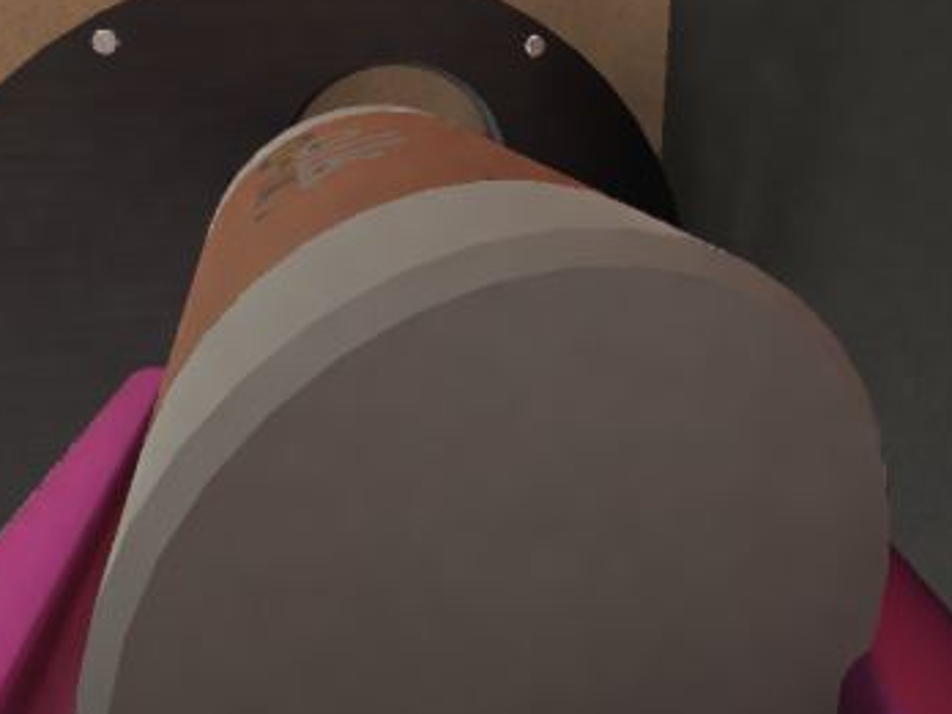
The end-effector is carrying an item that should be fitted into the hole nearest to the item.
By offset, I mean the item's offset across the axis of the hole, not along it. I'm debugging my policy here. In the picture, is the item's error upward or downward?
Upward
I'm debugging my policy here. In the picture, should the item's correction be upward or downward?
Downward
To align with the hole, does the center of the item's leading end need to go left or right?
right
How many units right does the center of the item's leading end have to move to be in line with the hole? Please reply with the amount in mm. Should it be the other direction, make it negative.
19.2
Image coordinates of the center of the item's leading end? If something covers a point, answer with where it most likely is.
x=375, y=263
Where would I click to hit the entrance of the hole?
x=397, y=175
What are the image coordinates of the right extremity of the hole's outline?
x=500, y=169
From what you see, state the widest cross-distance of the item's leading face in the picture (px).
305 px
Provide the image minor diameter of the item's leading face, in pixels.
281 px
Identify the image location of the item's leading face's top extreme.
x=371, y=114
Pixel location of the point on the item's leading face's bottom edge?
x=380, y=400
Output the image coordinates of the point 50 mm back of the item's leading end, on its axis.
x=432, y=382
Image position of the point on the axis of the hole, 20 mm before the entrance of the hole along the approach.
x=408, y=188
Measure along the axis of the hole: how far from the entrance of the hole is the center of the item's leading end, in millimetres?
Unclear from nearly end-on: roughly 69 to 93 mm. A look from the side would settle it.
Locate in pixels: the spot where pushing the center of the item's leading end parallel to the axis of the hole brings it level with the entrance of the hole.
x=336, y=174
